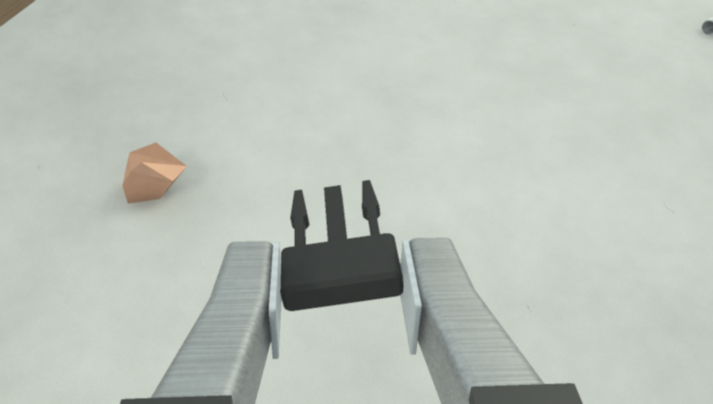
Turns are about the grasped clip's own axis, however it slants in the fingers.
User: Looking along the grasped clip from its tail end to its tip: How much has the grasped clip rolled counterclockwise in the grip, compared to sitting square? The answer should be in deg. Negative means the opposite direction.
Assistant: 8

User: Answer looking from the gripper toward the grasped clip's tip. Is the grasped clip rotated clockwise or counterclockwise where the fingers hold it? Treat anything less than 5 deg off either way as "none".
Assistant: Counterclockwise

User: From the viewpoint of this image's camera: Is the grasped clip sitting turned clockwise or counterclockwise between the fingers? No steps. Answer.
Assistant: Counterclockwise
